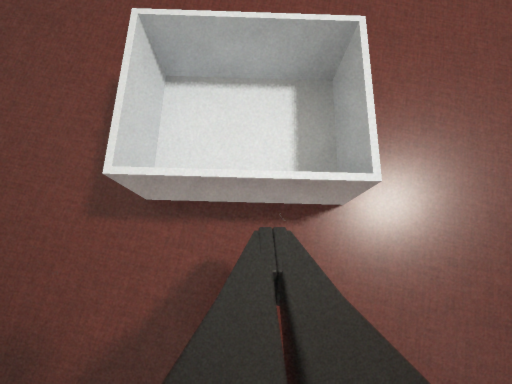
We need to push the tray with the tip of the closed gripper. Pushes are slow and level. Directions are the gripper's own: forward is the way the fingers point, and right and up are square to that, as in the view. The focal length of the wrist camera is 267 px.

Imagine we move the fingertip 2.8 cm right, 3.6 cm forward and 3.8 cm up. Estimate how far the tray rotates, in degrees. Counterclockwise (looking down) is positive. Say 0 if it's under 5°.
18

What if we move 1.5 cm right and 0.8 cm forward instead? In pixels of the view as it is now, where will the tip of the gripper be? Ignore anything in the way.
(299, 233)

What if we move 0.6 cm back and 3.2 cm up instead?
(275, 193)

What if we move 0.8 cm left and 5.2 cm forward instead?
(254, 192)

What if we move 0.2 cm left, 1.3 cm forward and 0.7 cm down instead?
(266, 237)
